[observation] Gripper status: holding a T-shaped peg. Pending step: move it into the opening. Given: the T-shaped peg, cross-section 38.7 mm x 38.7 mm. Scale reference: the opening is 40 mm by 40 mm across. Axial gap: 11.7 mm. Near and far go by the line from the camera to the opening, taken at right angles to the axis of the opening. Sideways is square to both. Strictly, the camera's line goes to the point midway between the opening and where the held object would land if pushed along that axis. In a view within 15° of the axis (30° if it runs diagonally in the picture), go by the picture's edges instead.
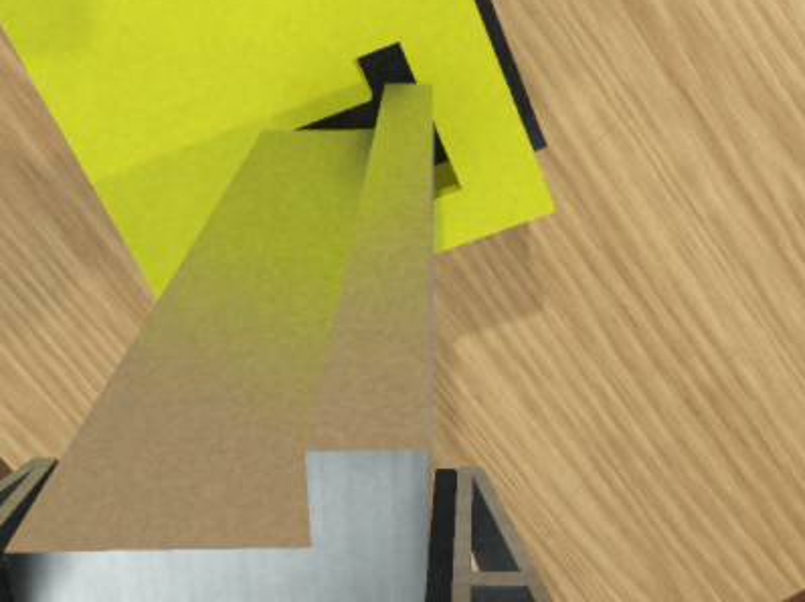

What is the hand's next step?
Tilt the T-shaped peg's back end 2° to the left, pivoting on its tip. Turn it 22° anticlockwise, as seen from its back end. Shift the T-shaped peg 1 mm toward the viewer. Then slide it straight in.
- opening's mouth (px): x=355, y=146
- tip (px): x=349, y=165
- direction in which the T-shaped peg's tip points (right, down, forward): [-0.02, -0.32, 0.95]
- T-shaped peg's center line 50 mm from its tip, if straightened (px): x=310, y=266
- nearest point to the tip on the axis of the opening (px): x=348, y=162
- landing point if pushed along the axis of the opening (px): x=356, y=148
